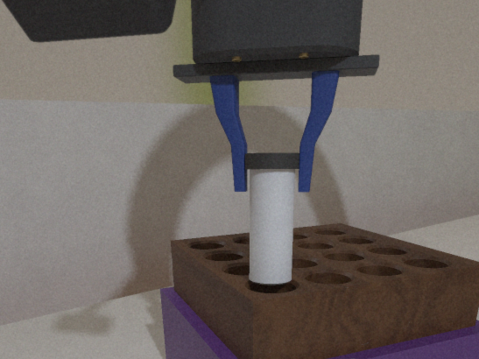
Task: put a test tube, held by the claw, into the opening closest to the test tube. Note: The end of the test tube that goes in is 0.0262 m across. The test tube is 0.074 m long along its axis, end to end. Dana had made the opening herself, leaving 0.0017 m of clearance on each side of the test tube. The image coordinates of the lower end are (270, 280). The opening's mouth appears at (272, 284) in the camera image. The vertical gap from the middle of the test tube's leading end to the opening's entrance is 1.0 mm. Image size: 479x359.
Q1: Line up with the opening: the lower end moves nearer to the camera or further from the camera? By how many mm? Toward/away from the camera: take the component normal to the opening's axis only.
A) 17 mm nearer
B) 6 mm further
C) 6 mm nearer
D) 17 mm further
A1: C

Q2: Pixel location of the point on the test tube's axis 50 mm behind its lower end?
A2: (271, 197)

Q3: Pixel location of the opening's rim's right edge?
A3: (296, 284)

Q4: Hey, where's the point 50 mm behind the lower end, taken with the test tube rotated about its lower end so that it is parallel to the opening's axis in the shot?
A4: (271, 198)
